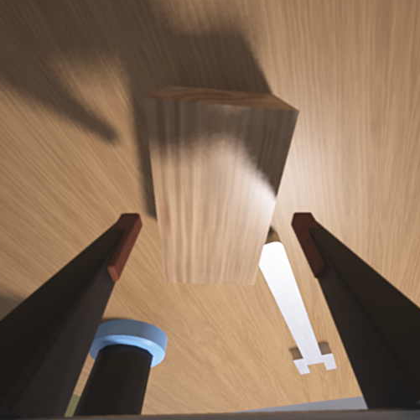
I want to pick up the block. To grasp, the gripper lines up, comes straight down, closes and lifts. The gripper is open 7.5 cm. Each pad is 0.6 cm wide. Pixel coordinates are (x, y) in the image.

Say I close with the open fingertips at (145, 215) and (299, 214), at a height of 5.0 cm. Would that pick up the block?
No
